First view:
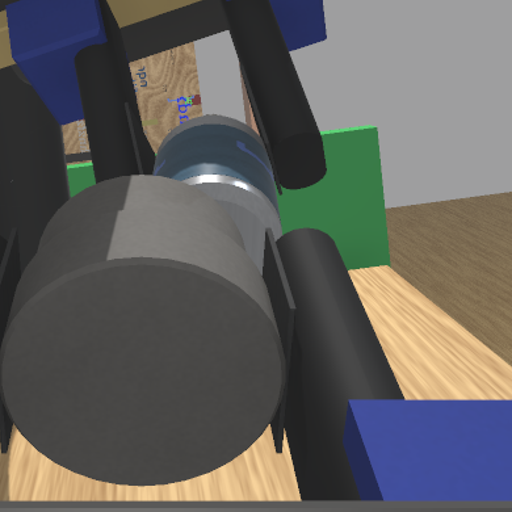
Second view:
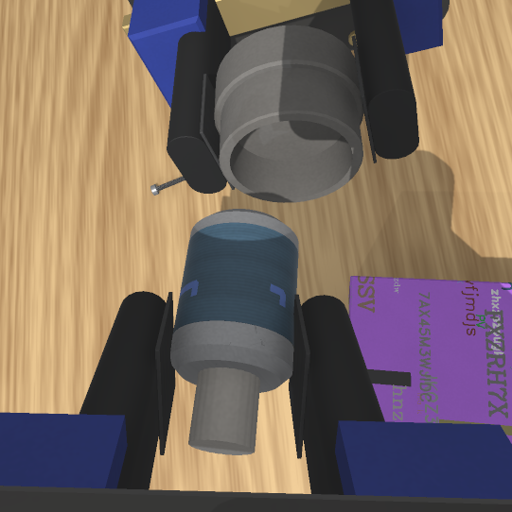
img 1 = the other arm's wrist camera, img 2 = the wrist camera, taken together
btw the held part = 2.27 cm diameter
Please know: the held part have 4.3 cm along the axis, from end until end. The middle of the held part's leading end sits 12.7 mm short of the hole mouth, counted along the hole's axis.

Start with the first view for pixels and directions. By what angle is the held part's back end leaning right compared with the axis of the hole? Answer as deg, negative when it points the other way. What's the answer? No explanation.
+5

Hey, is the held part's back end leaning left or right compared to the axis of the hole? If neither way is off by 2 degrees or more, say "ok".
Right

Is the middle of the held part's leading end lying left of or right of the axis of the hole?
Right

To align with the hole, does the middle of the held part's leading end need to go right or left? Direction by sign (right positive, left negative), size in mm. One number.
-11.0

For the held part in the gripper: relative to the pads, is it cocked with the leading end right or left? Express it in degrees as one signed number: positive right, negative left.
-5

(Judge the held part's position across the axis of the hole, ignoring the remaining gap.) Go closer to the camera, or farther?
Closer.

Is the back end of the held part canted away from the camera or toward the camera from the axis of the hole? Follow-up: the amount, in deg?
Toward, 1 degree
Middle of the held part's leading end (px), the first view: (212, 250)
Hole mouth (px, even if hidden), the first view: (141, 268)
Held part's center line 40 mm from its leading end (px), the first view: (212, 144)
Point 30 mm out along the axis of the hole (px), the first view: (141, 176)
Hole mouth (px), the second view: (290, 162)
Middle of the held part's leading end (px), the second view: (245, 233)
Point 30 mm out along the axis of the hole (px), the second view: (297, 291)
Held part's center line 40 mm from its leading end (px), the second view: (223, 430)
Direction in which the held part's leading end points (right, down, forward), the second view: [0.11, -0.83, 0.54]
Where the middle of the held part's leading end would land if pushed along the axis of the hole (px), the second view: (245, 185)
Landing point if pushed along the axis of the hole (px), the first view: (220, 296)
